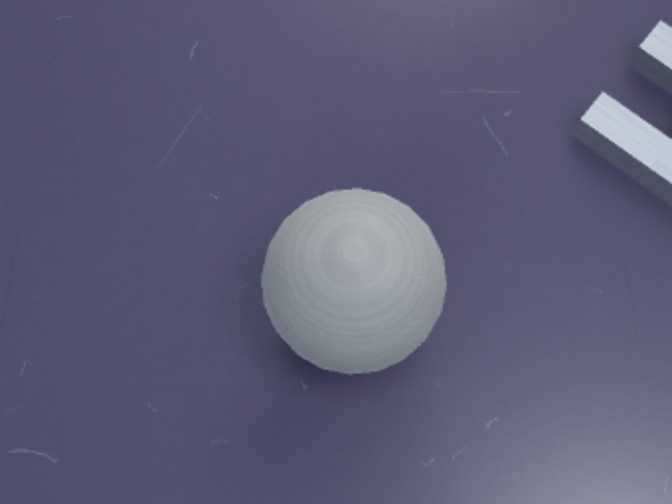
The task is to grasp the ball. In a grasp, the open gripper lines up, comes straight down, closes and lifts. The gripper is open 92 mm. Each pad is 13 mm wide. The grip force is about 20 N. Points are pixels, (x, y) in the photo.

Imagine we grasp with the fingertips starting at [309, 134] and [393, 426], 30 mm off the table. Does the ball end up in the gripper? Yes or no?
Yes
